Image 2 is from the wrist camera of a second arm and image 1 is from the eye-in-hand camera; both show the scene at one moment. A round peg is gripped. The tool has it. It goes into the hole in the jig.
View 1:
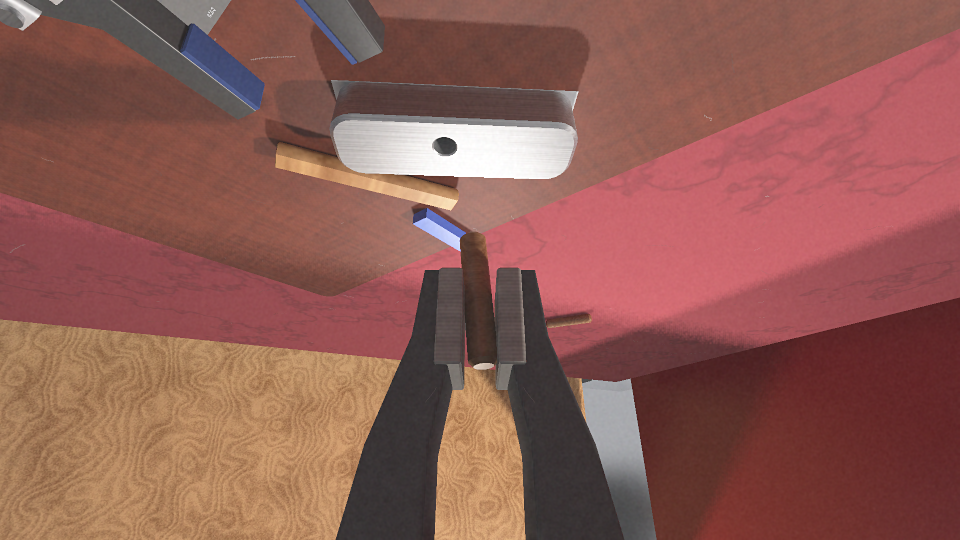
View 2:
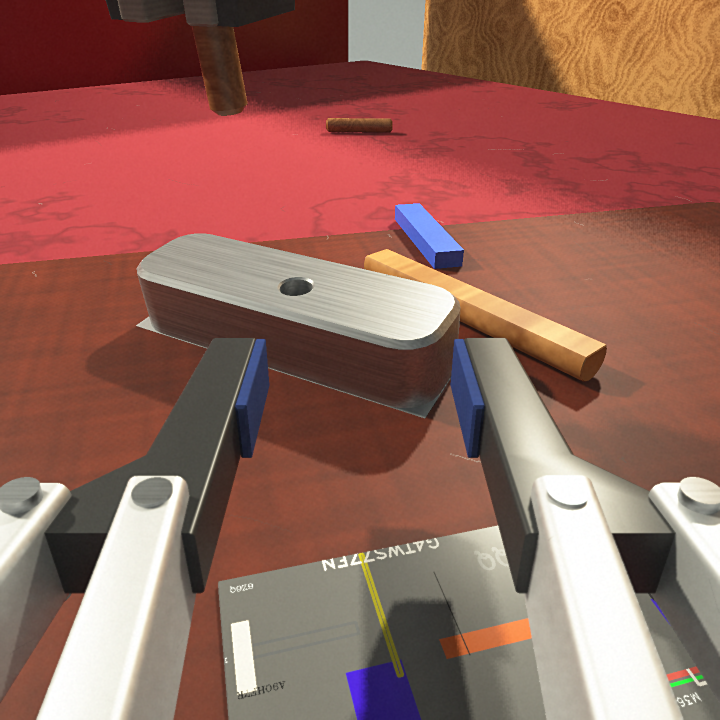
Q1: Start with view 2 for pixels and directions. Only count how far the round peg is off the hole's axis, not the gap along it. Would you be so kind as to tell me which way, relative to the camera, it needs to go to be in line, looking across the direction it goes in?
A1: Toward the camera
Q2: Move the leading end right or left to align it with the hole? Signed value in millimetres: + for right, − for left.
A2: 9.9
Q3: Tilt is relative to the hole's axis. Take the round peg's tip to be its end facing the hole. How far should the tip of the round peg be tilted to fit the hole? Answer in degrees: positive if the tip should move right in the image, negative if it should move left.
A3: -3°
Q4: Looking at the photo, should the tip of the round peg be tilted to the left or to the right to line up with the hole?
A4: To the left.
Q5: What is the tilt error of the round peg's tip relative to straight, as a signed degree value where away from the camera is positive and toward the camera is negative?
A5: -2°
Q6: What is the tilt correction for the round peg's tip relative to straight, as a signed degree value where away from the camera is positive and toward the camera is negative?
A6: +2°
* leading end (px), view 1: [472, 236]
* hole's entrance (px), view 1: [444, 147]
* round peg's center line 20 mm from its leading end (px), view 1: [477, 293]
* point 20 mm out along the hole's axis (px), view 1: [442, 188]
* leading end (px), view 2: [230, 112]
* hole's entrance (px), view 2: [296, 286]
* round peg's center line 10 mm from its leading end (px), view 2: [219, 61]
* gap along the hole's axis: 42.5 mm
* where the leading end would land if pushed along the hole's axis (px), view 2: [256, 283]
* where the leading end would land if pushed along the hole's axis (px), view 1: [472, 141]
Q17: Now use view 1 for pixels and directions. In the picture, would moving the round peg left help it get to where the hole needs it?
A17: Yes
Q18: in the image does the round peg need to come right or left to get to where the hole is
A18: left
